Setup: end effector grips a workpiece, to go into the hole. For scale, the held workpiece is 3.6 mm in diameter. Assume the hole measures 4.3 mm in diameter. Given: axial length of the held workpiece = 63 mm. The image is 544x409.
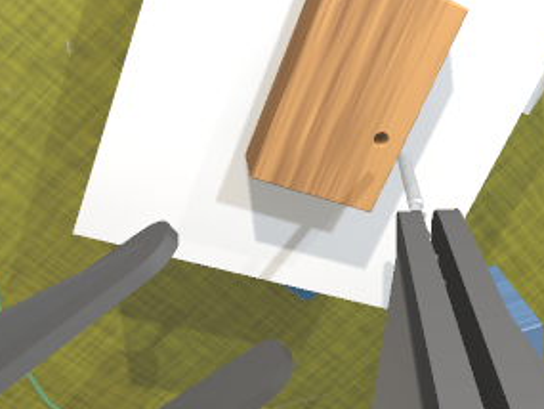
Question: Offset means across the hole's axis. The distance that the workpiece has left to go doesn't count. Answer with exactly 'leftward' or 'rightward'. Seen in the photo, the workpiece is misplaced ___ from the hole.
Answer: rightward
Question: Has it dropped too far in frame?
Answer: Yes
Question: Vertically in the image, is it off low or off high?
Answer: Low
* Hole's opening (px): (381, 139)
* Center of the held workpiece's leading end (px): (403, 157)
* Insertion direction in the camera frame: [-0.18, -0.42, 0.89]
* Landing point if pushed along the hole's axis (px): (391, 142)
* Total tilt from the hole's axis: 12°
